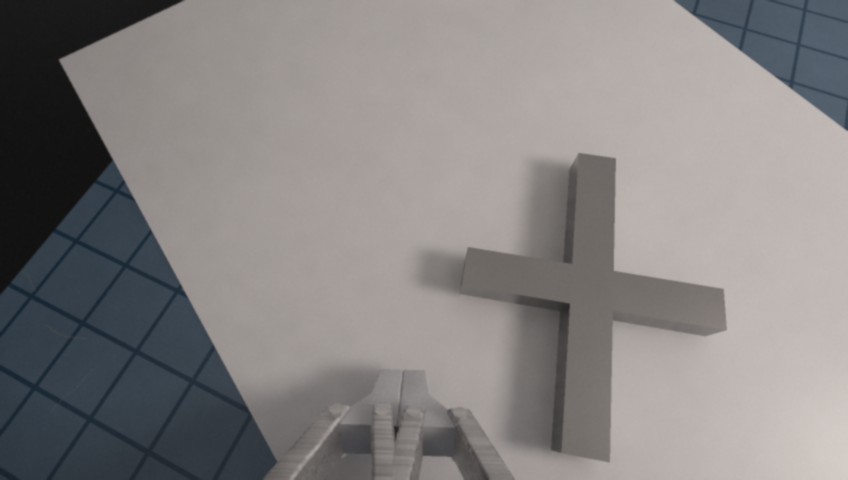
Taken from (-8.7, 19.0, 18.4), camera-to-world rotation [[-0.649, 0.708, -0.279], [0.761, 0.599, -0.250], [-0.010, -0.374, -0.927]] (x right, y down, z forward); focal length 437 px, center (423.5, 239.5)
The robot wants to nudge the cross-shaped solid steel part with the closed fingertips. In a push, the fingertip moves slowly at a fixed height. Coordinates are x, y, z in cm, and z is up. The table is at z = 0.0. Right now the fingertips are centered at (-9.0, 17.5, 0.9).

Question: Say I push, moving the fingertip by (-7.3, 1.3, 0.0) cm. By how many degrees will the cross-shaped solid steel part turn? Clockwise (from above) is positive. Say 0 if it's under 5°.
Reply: 18
